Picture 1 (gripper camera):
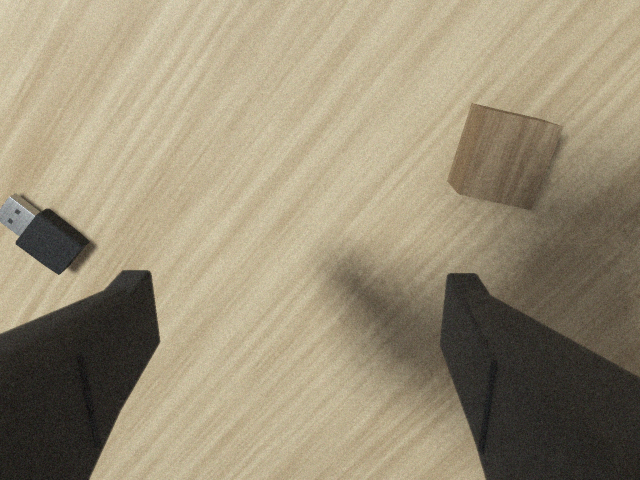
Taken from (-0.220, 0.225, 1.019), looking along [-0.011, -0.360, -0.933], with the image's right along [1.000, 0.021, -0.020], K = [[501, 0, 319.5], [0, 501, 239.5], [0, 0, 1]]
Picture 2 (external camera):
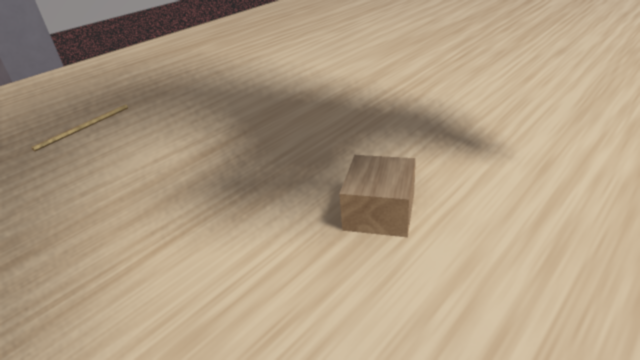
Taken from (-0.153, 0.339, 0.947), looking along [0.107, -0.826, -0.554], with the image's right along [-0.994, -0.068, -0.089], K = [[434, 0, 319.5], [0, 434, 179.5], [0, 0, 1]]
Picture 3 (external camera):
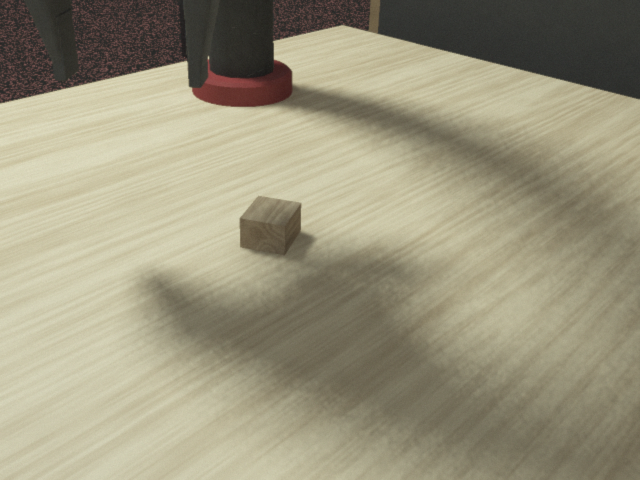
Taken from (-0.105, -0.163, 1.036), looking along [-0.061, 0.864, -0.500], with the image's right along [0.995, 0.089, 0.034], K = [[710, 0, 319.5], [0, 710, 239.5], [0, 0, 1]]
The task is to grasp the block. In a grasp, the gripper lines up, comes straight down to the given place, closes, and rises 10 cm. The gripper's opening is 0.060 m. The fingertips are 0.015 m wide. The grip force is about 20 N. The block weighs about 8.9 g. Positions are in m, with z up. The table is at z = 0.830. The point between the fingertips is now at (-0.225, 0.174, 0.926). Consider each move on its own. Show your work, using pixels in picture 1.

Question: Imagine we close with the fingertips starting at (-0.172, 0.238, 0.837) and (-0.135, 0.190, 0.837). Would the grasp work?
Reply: Open fingertips: (478, 9) and (561, 156)
Their height above the table: 0.007 m
Way in: clear.
The fingers overlap it by 0.012 m from their tips.
They meet a corner or a slope.
That's too steep for friction to hold.
Answer: No

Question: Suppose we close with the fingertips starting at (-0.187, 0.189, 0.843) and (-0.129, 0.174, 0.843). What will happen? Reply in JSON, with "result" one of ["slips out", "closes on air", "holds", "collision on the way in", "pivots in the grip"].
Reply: Open fingertips: (419, 157) and (575, 204)
Their height above the table: 0.013 m
Way in: clear.
The fingers overlap it by 0.006 m from their tips.
Width at the pads: 0.026 m
Once gripped, the pads press on it head-on.
Weight: about 8.9 g
Center of mass: (500, 155), 0.010 m horizontally from the middle of where it's gripped
The pads can hold that.
Answer: {"result": "holds"}
